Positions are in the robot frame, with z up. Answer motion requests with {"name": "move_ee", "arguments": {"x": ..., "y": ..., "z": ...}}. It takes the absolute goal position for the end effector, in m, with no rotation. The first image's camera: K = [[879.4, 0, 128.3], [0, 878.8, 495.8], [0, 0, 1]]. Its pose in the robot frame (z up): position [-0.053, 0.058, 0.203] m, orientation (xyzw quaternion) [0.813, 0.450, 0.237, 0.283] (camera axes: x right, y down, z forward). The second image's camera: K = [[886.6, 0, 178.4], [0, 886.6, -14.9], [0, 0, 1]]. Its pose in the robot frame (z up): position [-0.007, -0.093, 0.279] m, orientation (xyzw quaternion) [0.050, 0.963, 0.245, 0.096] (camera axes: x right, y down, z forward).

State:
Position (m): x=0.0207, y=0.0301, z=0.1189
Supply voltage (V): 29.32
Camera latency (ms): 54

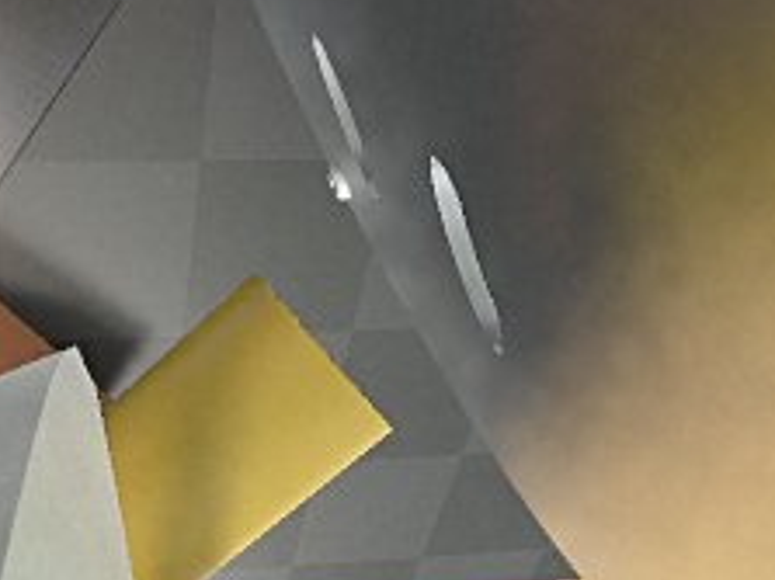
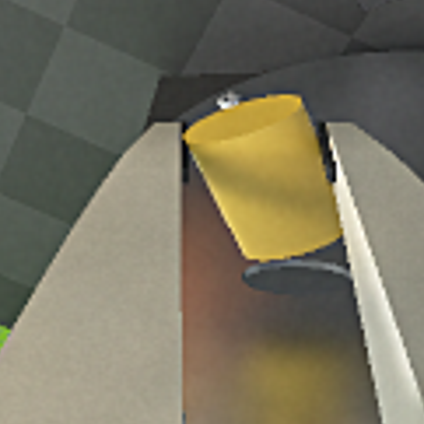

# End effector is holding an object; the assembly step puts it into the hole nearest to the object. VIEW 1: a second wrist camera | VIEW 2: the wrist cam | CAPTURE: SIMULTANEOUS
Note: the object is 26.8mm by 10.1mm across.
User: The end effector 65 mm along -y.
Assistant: {"name": "move_ee", "arguments": {"x": 0.0207, "y": -0.0349, "z": 0.1189}}
